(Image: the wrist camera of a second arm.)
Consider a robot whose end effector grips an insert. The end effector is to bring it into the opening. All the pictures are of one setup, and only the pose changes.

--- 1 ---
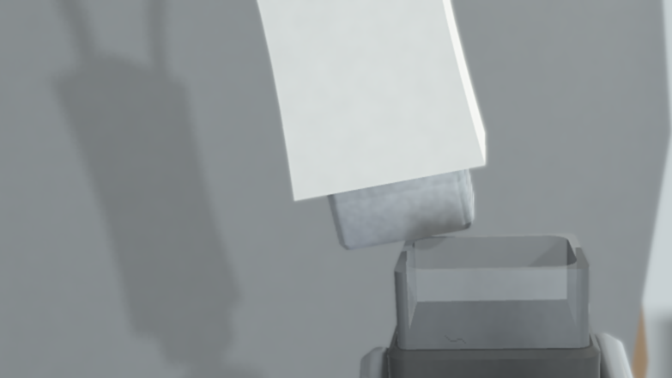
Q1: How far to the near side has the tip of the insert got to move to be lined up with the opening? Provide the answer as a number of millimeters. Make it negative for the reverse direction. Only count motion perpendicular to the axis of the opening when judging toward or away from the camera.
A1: 9.0
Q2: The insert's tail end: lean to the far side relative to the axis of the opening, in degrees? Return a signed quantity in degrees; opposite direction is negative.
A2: -4
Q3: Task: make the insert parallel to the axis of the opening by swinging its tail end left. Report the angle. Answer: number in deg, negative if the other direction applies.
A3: -9
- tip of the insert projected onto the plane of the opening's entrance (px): [411, 239]
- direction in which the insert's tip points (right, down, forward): [0.21, 0.93, 0.30]
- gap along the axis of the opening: 2.1 mm

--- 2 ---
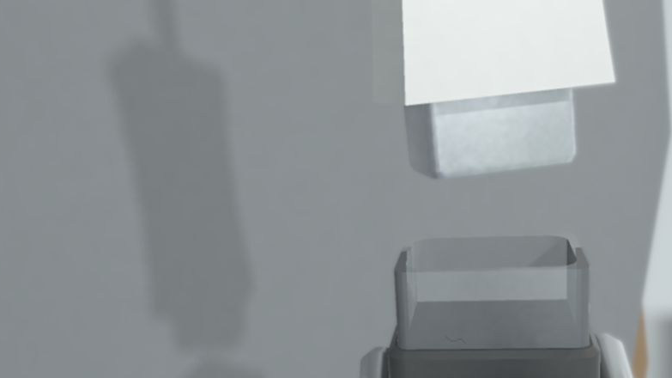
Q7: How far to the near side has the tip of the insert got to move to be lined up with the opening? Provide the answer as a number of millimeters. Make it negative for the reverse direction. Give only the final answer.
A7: -0.9
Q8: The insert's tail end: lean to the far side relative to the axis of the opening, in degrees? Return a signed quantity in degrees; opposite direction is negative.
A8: 1
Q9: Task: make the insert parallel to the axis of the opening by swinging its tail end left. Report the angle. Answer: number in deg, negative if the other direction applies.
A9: -3
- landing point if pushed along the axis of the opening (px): [492, 252]
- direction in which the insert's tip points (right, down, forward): [0.10, 0.97, 0.22]
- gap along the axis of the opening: 12.6 mm

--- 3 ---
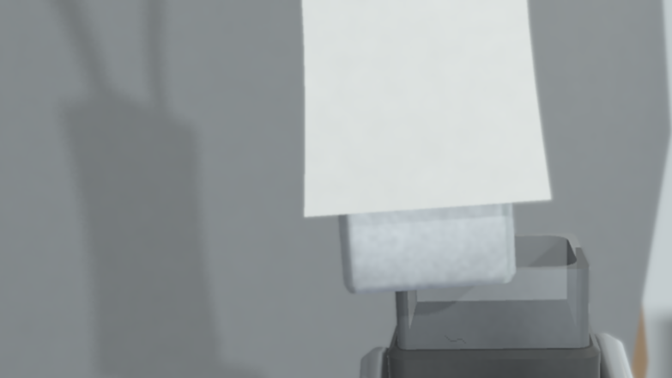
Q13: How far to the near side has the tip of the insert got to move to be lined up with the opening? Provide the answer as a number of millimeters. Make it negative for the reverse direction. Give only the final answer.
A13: -15.5
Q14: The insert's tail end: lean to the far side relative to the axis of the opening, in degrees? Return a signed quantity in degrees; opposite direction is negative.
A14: 5
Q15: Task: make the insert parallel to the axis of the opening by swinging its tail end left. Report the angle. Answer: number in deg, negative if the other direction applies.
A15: -1
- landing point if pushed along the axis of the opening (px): [427, 284]
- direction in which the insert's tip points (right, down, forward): [0.06, 0.99, 0.16]
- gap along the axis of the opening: 0.9 mm

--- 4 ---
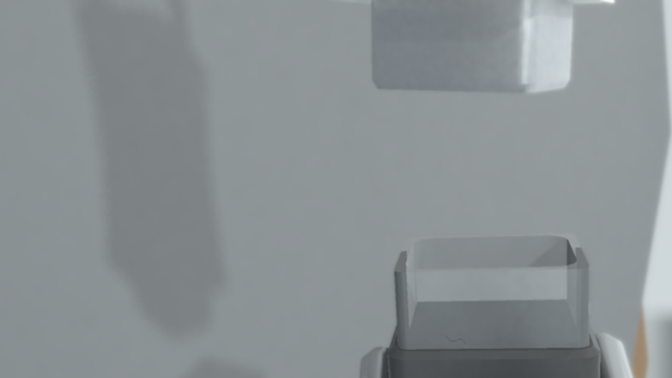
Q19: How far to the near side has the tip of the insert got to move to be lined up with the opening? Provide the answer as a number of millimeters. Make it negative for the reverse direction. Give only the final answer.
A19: -14.1
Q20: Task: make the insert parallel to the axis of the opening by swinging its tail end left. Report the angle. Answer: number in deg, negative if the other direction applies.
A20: 3
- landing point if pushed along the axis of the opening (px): [476, 279]
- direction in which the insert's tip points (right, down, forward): [0.00, 0.97, 0.25]
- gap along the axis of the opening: 24.1 mm

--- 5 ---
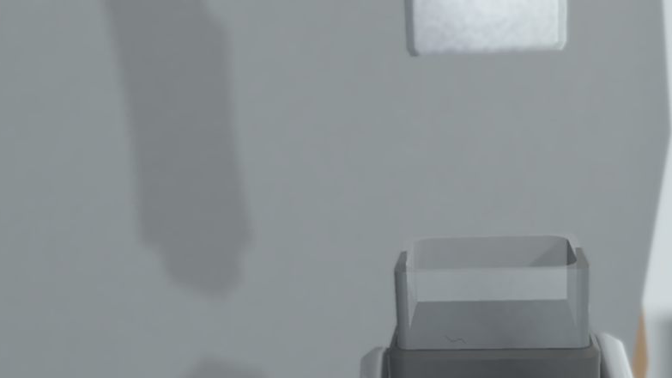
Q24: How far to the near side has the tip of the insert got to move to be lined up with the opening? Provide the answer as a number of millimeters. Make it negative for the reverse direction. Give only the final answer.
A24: 0.0
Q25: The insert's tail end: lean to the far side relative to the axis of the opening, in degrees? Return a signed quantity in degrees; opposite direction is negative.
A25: 0
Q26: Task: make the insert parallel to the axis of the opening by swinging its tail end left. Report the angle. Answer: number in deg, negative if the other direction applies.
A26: 0
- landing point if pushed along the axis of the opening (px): [490, 251]
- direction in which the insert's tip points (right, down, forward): [0.05, 0.97, 0.25]
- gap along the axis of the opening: 28.1 mm

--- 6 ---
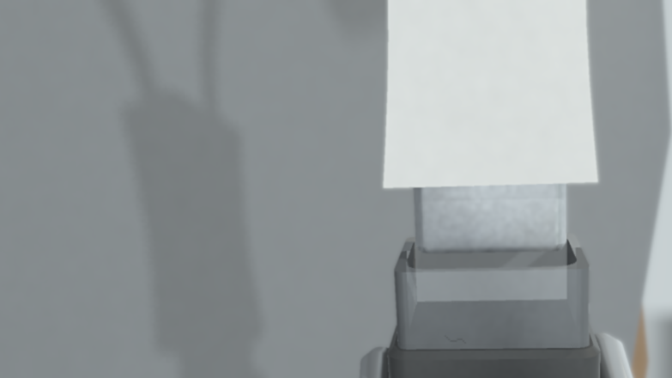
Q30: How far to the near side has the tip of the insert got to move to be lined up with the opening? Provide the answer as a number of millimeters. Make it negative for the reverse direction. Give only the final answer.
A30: 0.1
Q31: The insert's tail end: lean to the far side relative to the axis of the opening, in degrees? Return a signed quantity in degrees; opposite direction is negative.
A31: 0
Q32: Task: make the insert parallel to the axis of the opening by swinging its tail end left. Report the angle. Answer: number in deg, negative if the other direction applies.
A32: 0
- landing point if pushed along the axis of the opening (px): [490, 251]
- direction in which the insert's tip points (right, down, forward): [0.04, 0.97, 0.24]
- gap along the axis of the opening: 1.6 mm
